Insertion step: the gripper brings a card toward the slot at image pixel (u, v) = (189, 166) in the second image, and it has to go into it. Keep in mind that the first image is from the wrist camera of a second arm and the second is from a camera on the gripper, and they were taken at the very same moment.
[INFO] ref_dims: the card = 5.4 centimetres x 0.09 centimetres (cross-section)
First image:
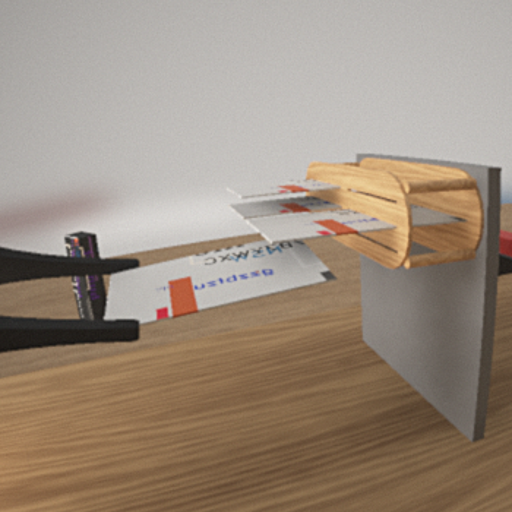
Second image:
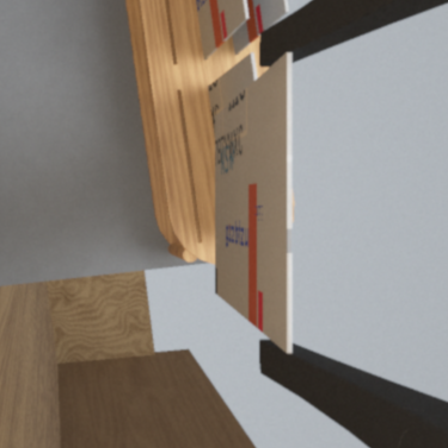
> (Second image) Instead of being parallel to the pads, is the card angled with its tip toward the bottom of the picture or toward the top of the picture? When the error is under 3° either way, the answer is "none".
none
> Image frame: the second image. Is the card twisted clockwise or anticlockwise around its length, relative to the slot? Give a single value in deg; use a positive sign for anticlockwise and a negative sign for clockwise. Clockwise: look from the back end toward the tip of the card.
-7
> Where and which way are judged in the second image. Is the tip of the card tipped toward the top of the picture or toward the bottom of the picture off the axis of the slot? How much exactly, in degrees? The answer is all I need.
0°
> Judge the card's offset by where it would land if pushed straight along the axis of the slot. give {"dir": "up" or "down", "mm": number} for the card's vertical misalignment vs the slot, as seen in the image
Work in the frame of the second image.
{"dir": "down", "mm": 13.6}
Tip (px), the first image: (314, 254)
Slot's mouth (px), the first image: (370, 239)
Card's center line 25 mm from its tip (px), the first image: (255, 266)
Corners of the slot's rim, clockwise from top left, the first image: (349, 228), (396, 250), (396, 253), (349, 231)
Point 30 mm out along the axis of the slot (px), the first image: (307, 247)
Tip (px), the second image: (216, 204)
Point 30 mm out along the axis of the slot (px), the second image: (208, 160)
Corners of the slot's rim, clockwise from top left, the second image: (177, 92), (181, 92), (201, 239), (197, 240)
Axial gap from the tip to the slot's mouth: 31.3 mm
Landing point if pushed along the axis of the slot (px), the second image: (195, 204)
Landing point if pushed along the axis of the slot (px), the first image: (383, 245)
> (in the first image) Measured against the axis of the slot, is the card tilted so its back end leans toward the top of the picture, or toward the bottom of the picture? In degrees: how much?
4° down
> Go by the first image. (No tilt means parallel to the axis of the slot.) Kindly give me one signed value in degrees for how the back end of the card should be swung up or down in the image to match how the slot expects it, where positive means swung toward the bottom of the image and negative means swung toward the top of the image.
-4°
